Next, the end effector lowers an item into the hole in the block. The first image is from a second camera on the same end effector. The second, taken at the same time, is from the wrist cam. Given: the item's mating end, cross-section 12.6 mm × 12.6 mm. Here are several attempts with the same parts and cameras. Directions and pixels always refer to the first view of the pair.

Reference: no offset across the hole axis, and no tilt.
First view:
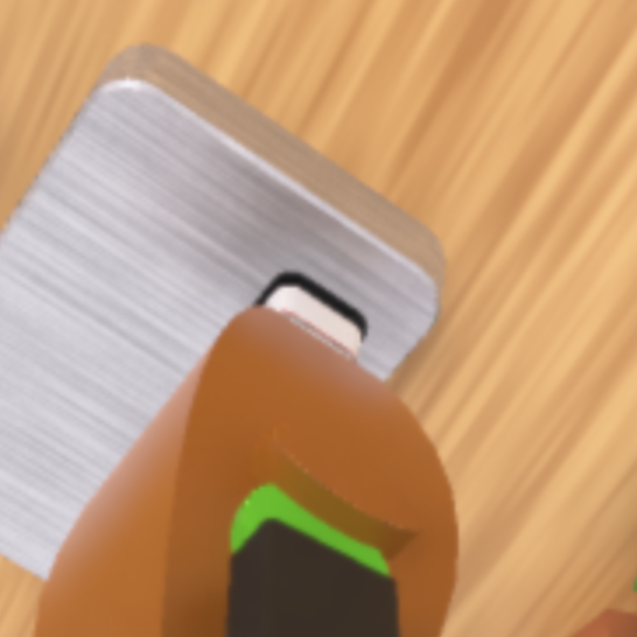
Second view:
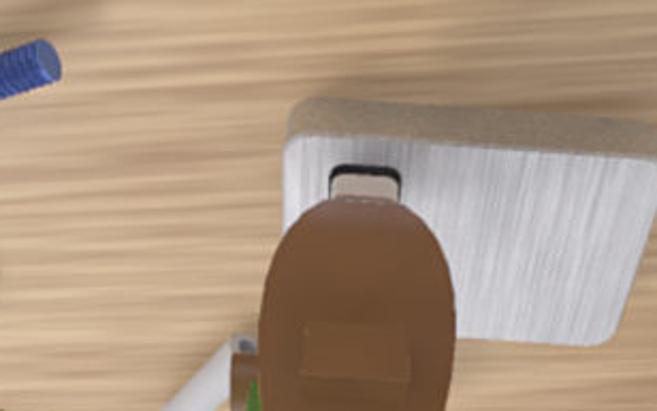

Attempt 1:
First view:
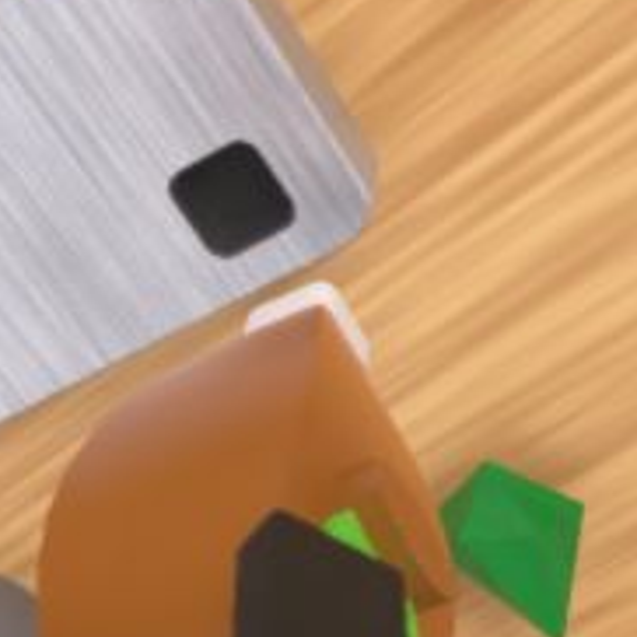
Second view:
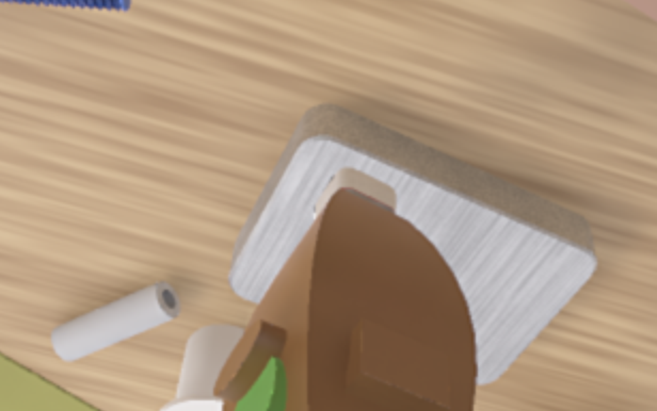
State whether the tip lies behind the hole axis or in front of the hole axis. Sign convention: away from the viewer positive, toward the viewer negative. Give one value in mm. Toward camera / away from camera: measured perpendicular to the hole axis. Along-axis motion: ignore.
6

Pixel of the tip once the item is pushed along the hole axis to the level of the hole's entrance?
(324, 267)

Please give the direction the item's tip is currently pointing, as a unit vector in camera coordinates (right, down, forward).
[0.15, -0.58, 0.80]

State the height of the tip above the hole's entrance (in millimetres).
18 mm
